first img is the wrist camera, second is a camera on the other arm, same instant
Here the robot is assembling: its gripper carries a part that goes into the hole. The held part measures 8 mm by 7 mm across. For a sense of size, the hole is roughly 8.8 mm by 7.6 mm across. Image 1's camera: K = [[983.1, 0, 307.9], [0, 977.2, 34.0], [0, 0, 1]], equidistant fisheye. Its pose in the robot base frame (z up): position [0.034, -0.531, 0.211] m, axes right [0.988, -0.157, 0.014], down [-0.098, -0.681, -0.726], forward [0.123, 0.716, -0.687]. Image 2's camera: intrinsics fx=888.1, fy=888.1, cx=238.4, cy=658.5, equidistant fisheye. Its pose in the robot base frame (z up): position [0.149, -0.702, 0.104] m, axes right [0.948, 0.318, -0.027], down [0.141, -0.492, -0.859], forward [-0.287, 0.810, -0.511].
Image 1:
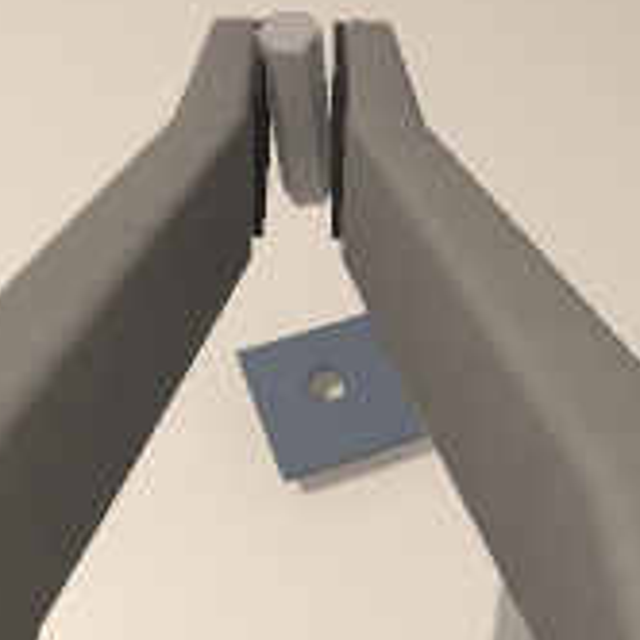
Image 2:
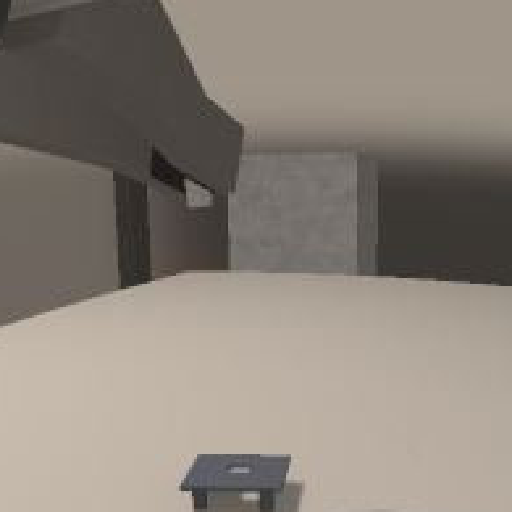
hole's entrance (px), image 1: (327, 382)
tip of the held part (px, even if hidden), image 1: (310, 188)
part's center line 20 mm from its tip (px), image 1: (297, 99)
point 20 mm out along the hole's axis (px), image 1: (329, 341)
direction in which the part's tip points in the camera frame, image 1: [0.08, 0.70, 0.71]
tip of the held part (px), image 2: (200, 207)
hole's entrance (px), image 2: (240, 467)
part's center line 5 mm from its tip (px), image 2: (198, 191)
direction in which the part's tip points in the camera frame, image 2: [0.13, 0.86, 0.49]
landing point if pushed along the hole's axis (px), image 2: (211, 475)
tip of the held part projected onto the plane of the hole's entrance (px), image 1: (304, 425)
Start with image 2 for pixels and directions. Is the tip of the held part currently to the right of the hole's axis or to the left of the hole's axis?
left
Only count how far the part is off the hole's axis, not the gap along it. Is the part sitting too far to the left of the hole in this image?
Yes
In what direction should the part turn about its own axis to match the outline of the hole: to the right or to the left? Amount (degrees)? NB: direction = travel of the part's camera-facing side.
Unclear from this view: somewhere between 3.0 degrees left and 25.0 degrees right. A closer look or another angle would help.
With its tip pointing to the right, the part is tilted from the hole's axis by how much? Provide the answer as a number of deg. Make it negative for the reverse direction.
+5.7
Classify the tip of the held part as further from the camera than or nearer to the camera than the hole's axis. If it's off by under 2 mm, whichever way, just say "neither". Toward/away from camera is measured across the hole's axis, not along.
nearer
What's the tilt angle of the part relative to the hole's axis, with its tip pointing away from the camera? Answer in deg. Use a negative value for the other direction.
-1.1
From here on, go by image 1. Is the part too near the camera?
Yes
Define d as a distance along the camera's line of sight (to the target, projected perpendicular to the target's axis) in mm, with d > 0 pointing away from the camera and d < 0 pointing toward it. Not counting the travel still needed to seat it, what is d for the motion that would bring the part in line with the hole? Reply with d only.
11
